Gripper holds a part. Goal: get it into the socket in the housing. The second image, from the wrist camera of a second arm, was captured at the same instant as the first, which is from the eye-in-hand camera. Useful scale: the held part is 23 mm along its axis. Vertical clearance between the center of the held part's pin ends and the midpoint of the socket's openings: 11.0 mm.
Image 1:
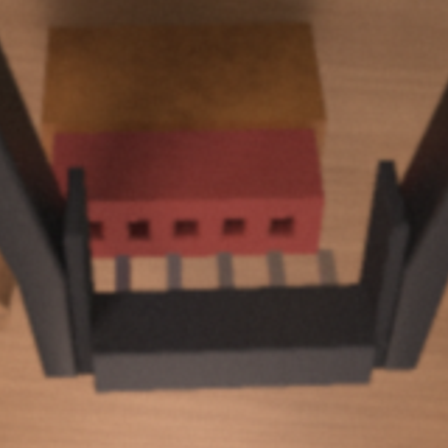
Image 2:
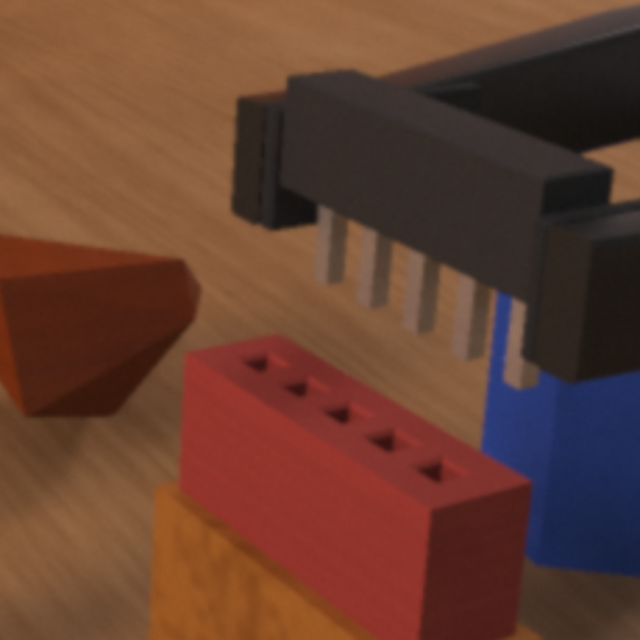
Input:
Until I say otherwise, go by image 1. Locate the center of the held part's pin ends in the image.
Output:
[223, 257]
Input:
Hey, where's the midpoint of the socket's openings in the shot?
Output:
[186, 229]
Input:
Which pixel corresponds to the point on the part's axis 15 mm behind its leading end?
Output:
[229, 328]
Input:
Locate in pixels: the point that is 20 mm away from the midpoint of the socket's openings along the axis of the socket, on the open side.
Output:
[190, 318]
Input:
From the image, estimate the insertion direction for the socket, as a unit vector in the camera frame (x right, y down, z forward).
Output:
[-0.02, -0.76, 0.65]
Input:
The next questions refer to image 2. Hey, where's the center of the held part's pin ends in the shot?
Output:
[418, 328]
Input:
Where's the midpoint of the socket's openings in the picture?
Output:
[346, 412]
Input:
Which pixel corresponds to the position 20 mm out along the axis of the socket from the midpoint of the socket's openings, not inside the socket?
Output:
[359, 238]
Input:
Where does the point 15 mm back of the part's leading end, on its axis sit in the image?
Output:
[431, 193]
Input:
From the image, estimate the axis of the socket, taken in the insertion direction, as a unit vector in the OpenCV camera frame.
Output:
[-0.05, 0.95, 0.32]
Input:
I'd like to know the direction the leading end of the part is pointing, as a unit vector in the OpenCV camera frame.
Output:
[-0.06, 0.94, 0.33]
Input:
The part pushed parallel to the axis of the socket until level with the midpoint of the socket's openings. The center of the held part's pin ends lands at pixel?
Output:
[409, 423]
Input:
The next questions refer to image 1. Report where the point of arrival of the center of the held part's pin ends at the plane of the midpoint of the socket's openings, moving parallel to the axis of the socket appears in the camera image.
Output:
[220, 209]
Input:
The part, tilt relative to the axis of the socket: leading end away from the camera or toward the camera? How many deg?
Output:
0°
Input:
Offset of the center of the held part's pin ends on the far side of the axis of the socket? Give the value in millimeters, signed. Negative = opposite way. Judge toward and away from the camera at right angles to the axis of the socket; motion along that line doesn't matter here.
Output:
-4
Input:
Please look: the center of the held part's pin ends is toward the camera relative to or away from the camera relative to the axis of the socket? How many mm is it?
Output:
4 mm toward
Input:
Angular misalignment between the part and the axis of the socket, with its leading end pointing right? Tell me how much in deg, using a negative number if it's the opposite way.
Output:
-1
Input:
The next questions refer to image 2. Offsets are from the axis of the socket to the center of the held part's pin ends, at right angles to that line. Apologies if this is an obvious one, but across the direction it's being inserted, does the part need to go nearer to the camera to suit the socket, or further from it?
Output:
further
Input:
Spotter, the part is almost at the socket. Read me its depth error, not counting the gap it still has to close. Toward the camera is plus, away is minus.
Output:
+1 mm
